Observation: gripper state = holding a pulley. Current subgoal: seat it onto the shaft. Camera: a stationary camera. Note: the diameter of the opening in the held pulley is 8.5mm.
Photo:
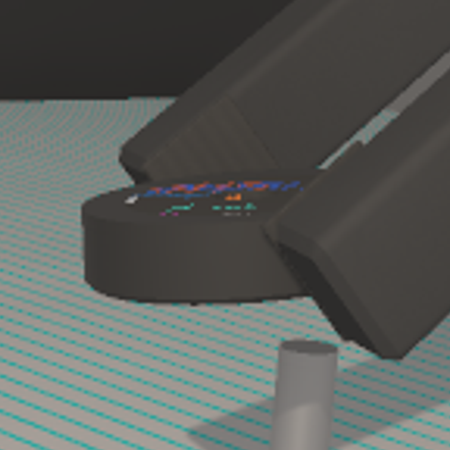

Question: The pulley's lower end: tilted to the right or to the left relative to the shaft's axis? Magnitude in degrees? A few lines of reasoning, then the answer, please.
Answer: Lower end at (250, 269)
10 mm back along its center line: (247, 192)
If it were straight, that would be at (258, 193)
The difference has a component of 11.1 px to the left
At about 7.64 px/mm, that's 11.1 / 7.64 = 1.5 mm
Its top leans asin(1.5 / 10) = 9° that way, so its lower end points to the right
Final answer: right, 9 deg
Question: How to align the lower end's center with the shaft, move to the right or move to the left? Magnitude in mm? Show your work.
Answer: Lower end at (250, 269), shaft at (308, 346)
Gap along the axis ≈ 12.6 mm
Pushed straight on, it lands at (241, 367)
Its miss has a component of 65.1 px to the left
Scale that way ≈ 7.46 px/mm
Offset = 65.1 / 7.46 = 8.7 mm
Final answer: right, 8.7 mm
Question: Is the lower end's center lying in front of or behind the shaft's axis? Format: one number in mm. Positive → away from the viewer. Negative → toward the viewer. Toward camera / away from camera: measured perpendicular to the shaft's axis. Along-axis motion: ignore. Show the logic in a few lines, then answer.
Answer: Lower end at (250, 269), shaft at (308, 346)
Gap along the axis ≈ 12.6 mm
Pushed straight on, it lands at (241, 367)
Its miss has a component of 25.9 px toward the viewer
Scale that way ≈ 1.79 px/mm
Offset = 25.9 / 1.79 = 14.5 mm
Final answer: -14.5
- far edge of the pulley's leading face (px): (256, 240)
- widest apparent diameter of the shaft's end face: 59 px
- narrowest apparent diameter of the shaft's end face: 14 px
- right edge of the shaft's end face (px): (338, 349)
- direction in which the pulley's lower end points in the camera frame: [0.05, 1.00, -0.05]
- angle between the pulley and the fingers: 56 deg
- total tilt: 8 deg
